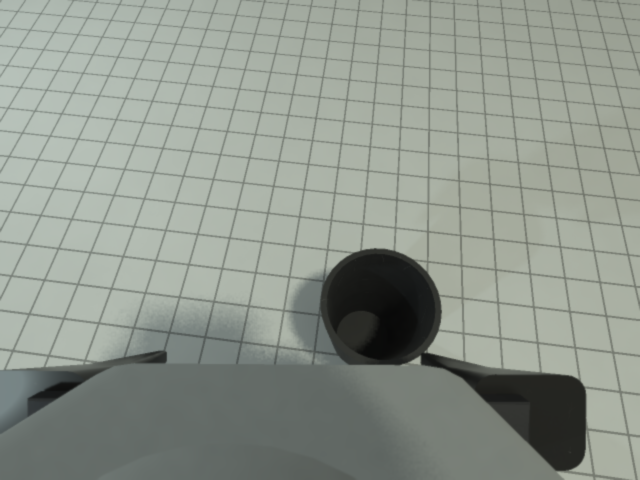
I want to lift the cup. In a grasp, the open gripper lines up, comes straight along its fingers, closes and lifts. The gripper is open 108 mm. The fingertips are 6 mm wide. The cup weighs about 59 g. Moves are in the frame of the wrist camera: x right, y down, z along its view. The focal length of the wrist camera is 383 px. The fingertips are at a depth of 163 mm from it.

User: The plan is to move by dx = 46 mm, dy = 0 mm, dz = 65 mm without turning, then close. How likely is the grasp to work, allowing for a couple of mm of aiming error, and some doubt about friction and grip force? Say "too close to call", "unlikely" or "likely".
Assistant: likely

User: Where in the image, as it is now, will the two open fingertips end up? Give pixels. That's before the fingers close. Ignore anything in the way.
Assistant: [287, 323] and [468, 324]
